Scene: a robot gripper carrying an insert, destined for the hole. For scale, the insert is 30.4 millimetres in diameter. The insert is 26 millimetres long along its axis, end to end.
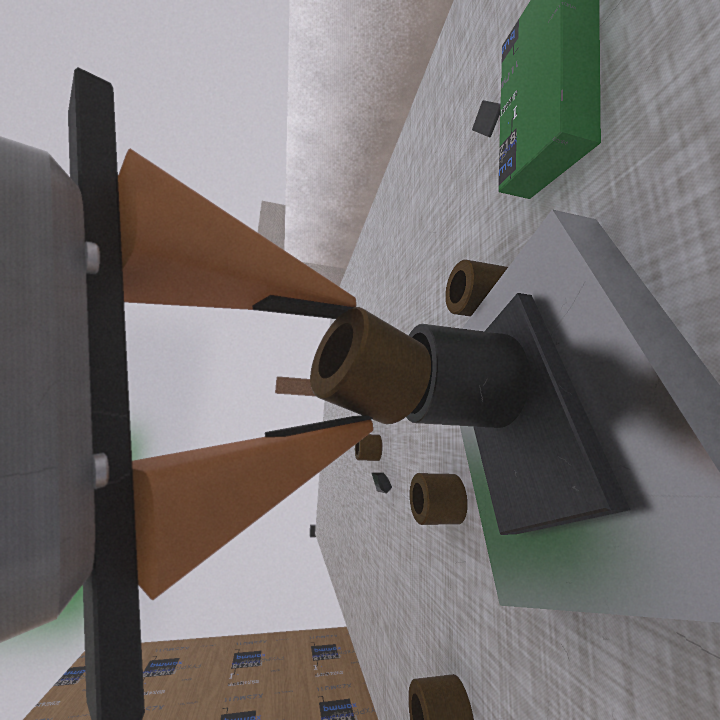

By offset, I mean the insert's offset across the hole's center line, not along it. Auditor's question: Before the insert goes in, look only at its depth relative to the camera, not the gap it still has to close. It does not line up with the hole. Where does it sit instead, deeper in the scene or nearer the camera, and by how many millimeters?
Nearer the camera, 15.6 mm
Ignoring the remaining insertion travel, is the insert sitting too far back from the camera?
No.
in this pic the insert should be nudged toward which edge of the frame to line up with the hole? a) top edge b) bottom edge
a
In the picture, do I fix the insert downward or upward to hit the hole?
Fix it upward in the picture.
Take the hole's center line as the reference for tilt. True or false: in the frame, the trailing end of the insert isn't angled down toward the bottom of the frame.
True
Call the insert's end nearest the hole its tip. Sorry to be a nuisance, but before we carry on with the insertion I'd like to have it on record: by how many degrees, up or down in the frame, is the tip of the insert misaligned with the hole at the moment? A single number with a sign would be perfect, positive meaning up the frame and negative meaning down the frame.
-17.6°
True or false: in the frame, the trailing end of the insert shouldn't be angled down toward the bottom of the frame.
False
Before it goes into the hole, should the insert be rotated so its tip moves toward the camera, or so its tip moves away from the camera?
It should be rotated so its tip moves toward the camera.
